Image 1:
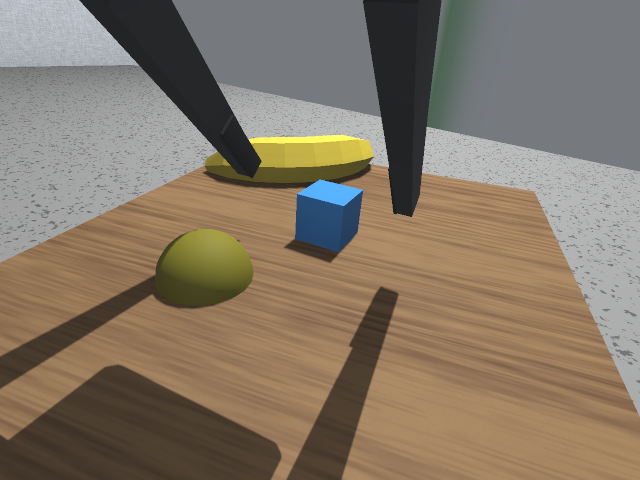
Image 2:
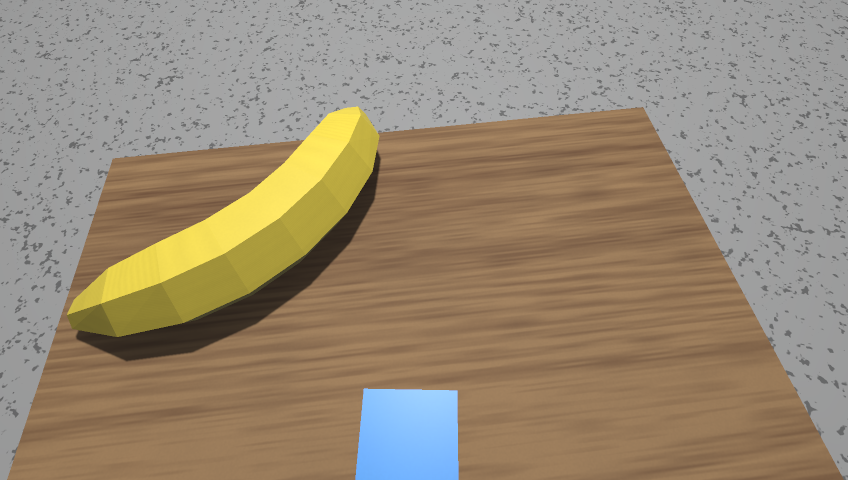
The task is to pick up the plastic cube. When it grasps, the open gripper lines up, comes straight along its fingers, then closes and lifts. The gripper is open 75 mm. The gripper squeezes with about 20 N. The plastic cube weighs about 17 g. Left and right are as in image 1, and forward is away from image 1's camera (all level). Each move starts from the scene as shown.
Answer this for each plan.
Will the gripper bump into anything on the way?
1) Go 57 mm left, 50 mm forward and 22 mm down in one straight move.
Yes
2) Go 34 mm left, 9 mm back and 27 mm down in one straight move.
No
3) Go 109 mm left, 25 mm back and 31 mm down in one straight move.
Yes
